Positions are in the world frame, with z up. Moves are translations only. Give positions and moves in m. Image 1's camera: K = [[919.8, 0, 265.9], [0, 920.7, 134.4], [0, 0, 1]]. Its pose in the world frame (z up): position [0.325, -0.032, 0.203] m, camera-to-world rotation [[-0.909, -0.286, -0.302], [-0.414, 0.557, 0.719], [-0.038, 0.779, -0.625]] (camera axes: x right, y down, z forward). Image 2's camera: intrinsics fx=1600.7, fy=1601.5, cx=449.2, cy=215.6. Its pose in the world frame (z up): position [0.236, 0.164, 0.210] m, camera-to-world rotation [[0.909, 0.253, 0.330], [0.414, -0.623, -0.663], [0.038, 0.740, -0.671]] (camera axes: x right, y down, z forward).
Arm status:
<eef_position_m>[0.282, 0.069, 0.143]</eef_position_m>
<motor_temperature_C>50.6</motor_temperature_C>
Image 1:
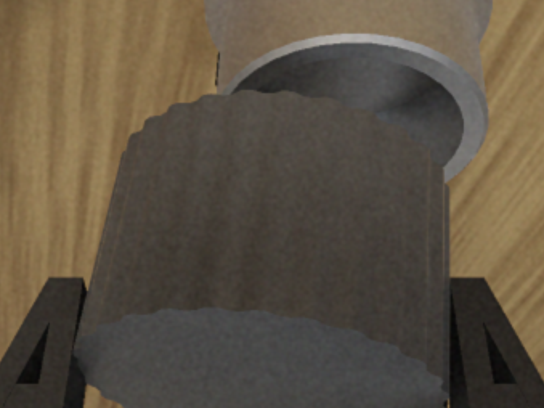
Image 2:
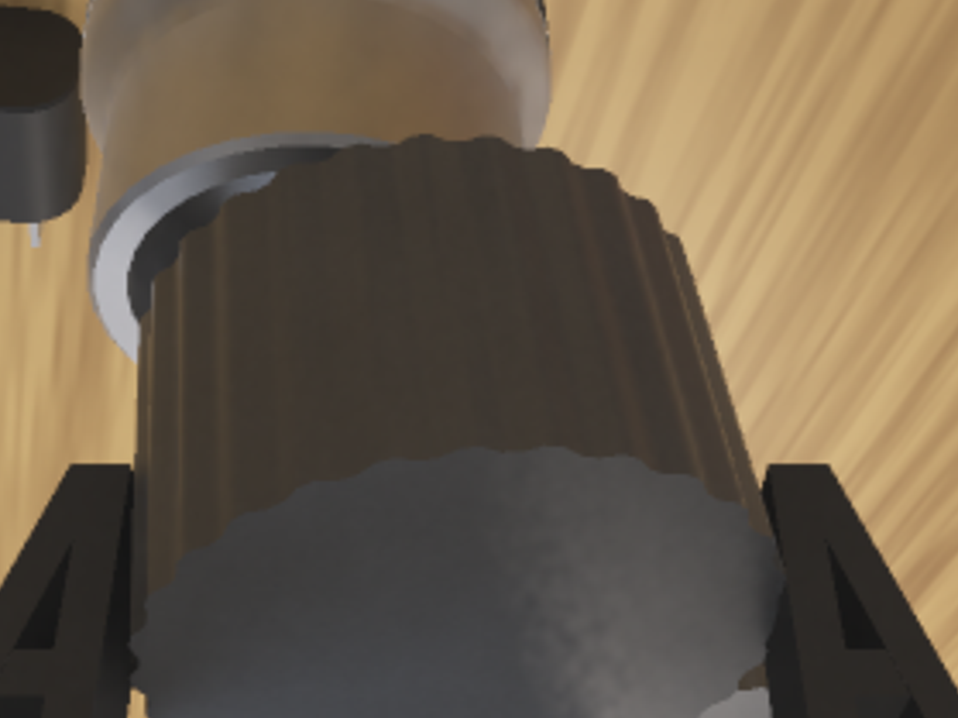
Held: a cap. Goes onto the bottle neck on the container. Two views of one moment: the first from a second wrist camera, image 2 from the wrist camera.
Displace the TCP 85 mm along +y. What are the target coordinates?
[0.282, 0.154, 0.143]

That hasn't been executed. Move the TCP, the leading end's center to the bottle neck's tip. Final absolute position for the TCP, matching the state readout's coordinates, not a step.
[0.275, 0.062, 0.135]
